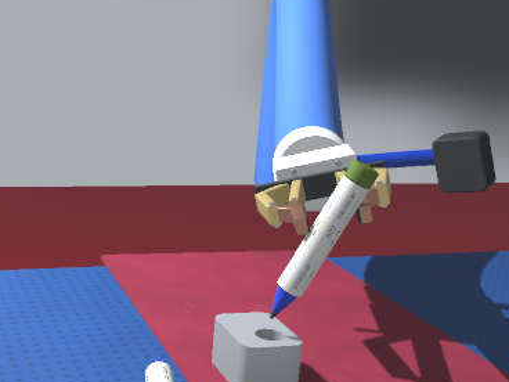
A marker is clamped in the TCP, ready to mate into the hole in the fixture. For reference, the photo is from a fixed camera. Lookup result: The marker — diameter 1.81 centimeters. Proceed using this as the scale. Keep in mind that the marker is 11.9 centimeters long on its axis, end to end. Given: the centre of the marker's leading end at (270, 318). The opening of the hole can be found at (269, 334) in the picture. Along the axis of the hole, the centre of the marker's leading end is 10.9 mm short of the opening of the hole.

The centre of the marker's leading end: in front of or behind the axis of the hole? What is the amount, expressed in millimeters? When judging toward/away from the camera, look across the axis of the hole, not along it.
Can't tell exactly from this view: probably between 4.0 mm in front and 7.0 mm behind. A closer look or another angle would help.
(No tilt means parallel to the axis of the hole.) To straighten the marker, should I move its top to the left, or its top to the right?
Top to the left
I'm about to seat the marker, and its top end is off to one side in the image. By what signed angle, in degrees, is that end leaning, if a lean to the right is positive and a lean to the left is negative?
25°
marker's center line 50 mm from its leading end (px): (309, 256)
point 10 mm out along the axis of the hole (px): (270, 320)
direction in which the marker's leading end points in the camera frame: [-0.46, 0.85, 0.25]
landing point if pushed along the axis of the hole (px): (269, 333)
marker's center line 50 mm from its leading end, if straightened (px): (277, 245)
